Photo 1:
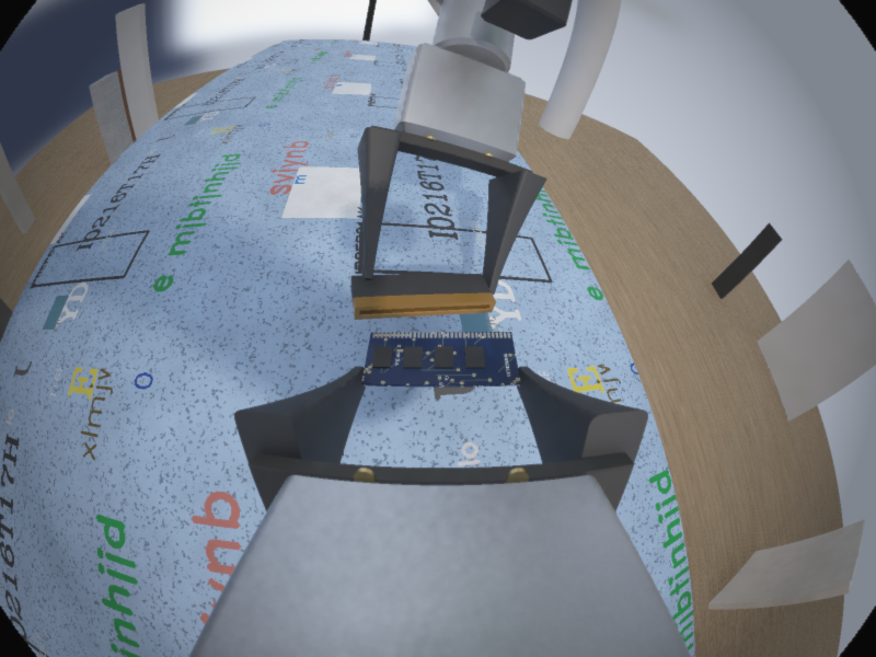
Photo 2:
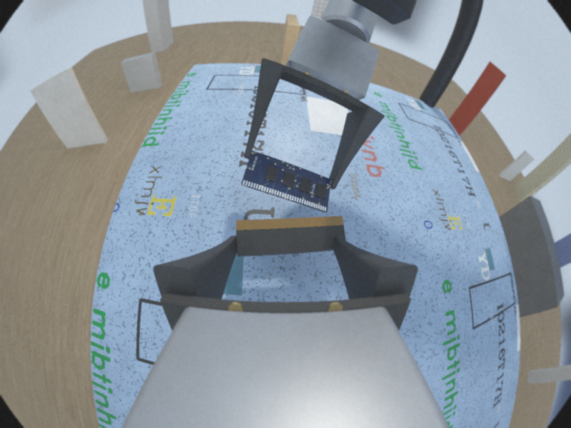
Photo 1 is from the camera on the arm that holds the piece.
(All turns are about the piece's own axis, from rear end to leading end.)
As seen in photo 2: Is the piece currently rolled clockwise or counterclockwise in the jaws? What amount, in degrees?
0 degrees
